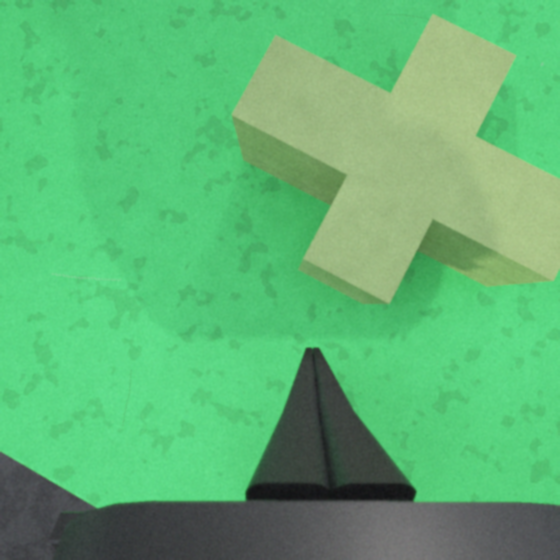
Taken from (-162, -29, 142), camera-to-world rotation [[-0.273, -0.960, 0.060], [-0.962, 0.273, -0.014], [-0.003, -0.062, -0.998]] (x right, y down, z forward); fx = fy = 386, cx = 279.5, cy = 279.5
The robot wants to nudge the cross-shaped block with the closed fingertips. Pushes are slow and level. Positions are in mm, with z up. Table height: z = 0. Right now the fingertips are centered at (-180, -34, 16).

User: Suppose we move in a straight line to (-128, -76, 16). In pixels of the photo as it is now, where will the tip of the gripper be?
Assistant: (392, 168)

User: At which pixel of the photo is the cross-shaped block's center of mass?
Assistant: (393, 175)

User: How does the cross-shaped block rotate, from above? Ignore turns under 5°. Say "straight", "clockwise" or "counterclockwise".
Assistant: straight

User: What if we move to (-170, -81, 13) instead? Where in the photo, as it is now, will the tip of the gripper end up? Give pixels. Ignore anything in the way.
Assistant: (439, 286)

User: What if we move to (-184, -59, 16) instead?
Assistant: (391, 343)

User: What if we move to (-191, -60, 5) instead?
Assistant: (390, 360)

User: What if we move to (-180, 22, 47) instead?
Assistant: (101, 433)
